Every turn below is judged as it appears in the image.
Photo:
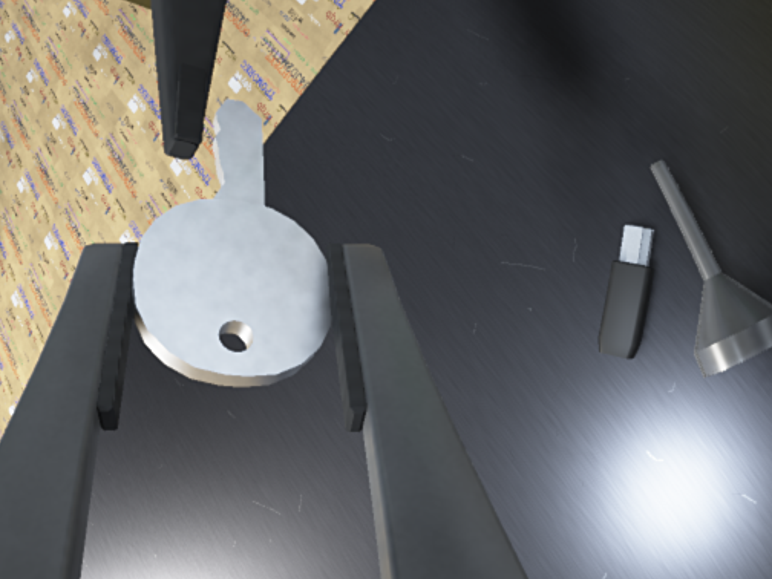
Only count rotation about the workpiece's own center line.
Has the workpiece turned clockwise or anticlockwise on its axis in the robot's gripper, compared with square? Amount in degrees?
clockwise, 11.9°
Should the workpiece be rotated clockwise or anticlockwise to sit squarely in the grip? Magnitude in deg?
anticlockwise, 11.9°
